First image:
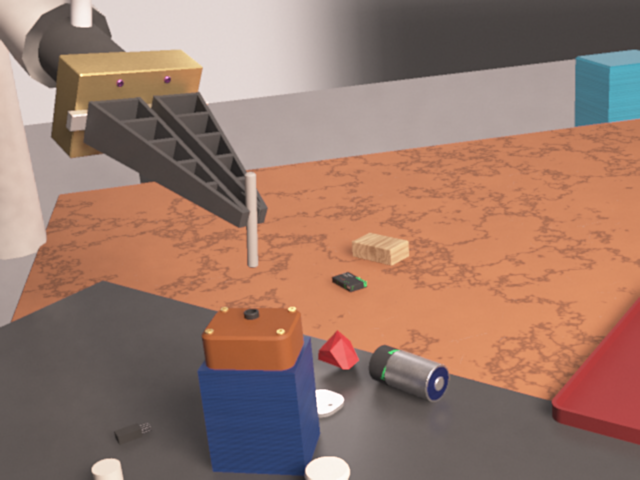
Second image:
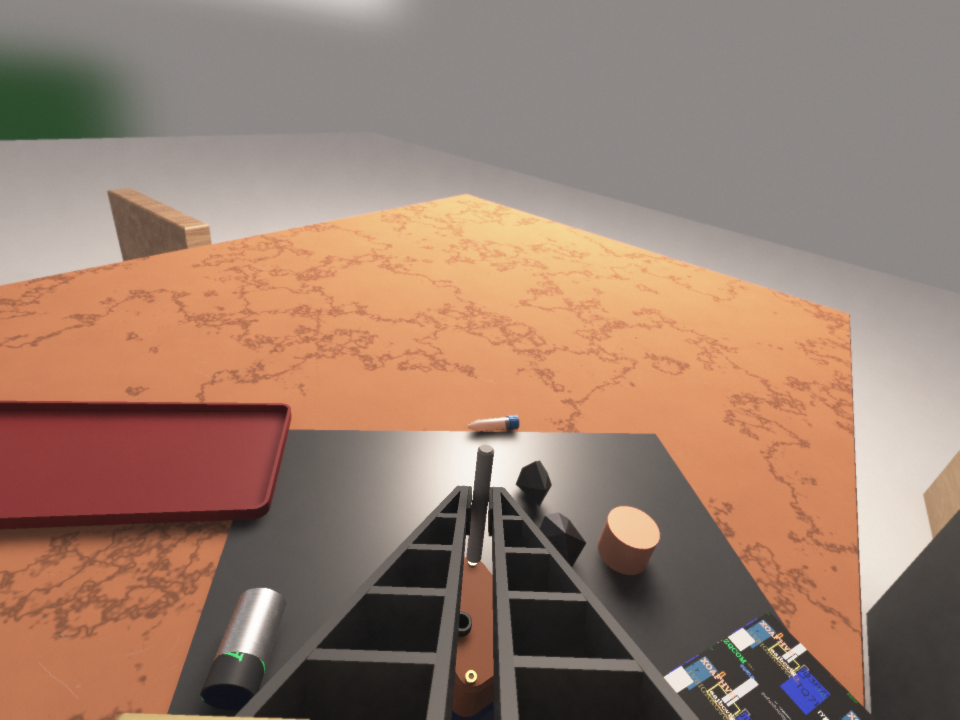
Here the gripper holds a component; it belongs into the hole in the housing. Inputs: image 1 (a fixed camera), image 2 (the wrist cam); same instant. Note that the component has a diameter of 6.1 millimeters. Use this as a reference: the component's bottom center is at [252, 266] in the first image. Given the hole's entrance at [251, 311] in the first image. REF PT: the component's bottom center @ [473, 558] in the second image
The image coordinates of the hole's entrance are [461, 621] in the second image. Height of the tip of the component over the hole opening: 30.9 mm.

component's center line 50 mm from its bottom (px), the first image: [250, 182]
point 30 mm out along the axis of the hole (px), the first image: [245, 264]
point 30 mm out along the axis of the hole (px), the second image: [471, 577]
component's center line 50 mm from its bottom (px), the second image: [484, 460]
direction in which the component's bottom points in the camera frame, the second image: [-0.09, 0.90, 0.43]
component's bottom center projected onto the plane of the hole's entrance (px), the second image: [464, 603]
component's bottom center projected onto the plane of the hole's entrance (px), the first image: [258, 315]

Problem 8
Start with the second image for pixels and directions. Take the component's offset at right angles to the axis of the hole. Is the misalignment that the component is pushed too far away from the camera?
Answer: Yes

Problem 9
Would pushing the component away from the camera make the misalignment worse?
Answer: Yes

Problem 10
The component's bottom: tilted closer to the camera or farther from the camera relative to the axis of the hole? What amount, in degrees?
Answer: closer, 4 degrees

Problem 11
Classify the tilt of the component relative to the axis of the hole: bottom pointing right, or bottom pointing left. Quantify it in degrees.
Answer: right, 4 degrees

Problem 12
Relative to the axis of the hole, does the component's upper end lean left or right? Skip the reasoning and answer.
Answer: left

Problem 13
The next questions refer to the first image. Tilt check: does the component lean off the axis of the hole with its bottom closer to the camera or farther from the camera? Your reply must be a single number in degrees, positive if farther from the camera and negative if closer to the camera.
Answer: 2

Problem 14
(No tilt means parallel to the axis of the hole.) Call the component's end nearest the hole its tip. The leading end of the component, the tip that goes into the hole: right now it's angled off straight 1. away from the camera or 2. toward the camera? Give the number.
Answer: 1

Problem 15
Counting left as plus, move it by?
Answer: 4 mm
